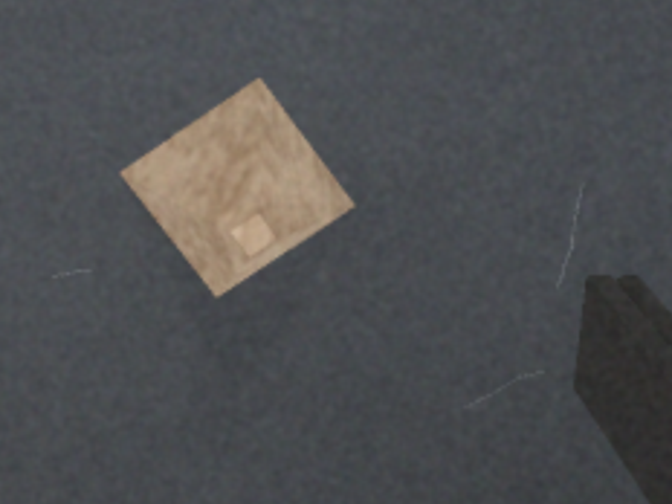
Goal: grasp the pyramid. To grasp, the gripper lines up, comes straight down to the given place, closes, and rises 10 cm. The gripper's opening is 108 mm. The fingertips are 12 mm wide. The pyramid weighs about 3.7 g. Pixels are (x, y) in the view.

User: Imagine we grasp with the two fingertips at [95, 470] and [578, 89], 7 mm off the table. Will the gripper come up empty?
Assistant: Yes.
